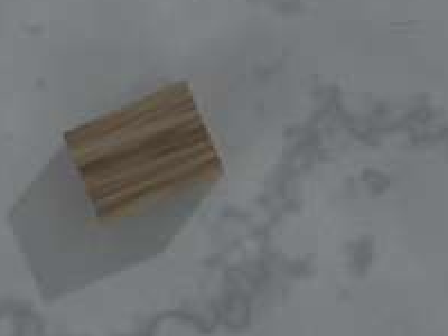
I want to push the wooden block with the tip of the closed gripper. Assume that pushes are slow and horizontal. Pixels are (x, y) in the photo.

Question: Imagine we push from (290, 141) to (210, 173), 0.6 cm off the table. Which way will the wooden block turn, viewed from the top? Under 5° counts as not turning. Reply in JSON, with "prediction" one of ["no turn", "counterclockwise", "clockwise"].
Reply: {"prediction": "clockwise"}
